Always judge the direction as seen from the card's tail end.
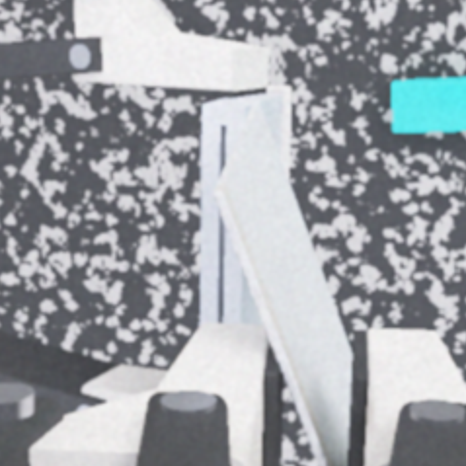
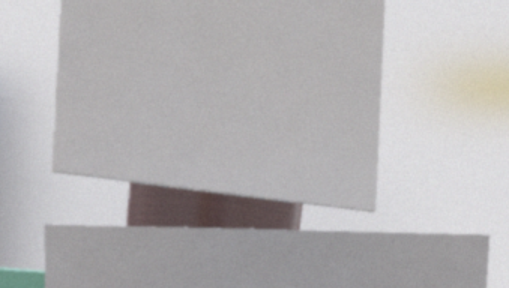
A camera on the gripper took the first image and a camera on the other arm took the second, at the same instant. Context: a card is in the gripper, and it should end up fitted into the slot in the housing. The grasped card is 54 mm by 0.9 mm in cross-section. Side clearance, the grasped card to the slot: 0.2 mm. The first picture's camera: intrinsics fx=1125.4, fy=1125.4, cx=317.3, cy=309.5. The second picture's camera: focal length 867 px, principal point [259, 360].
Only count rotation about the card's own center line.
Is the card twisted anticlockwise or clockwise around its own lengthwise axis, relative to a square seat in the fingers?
anticlockwise
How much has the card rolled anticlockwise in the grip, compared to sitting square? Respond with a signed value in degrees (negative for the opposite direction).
+21.5
